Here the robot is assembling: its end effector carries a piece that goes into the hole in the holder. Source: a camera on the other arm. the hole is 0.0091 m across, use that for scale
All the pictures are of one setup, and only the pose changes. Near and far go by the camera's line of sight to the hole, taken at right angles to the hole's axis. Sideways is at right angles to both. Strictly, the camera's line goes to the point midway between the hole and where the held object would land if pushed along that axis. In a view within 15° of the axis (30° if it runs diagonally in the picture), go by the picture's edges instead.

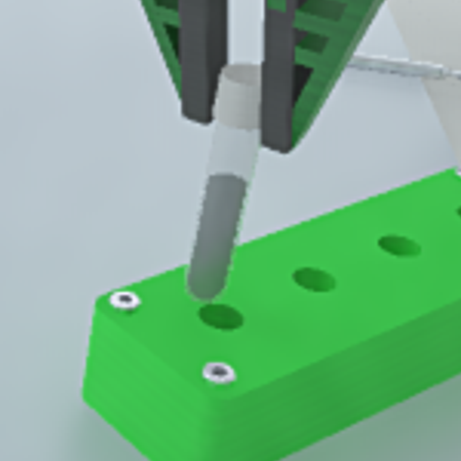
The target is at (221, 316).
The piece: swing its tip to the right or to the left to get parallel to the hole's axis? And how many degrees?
0°
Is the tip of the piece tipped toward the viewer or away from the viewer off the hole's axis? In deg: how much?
0°
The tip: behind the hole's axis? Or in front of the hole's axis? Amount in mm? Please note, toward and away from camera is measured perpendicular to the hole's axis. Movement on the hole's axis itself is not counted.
Behind, 1 mm
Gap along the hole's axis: 2 mm

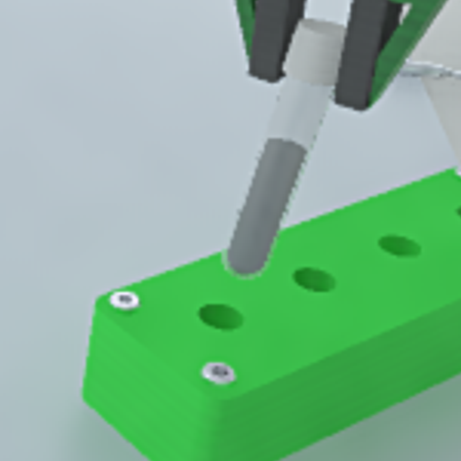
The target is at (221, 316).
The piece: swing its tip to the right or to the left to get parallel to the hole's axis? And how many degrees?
Right, 6°
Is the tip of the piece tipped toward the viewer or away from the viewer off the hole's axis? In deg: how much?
Toward, 6°
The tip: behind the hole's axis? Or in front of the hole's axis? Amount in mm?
In front, 3 mm
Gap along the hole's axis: 13 mm

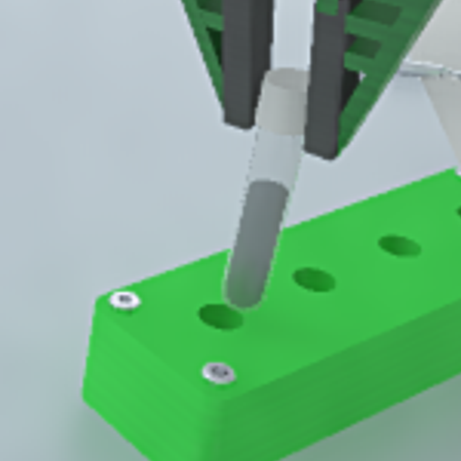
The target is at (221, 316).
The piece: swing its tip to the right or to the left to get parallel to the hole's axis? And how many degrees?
0°
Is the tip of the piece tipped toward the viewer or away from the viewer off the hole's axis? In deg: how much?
0°
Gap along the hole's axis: 3 mm

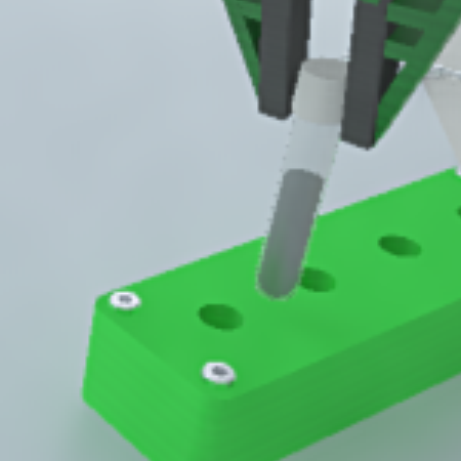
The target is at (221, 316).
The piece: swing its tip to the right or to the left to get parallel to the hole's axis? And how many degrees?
0°
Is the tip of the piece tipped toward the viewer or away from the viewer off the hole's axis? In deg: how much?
0°
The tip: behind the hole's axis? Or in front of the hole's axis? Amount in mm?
Behind, 5 mm
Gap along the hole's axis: 4 mm

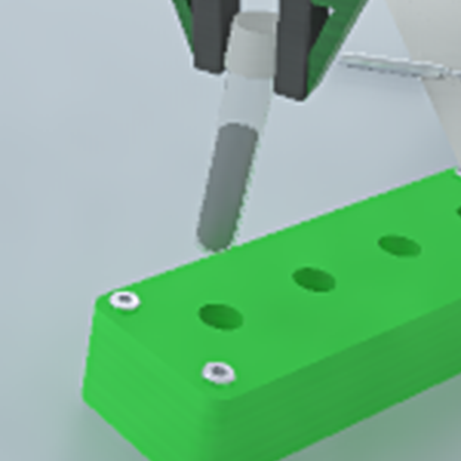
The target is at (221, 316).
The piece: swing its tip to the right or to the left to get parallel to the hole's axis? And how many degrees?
Right, 1°
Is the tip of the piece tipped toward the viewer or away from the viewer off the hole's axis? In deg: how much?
Away, 3°
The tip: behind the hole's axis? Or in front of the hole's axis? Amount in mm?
Behind, 6 mm
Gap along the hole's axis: 12 mm
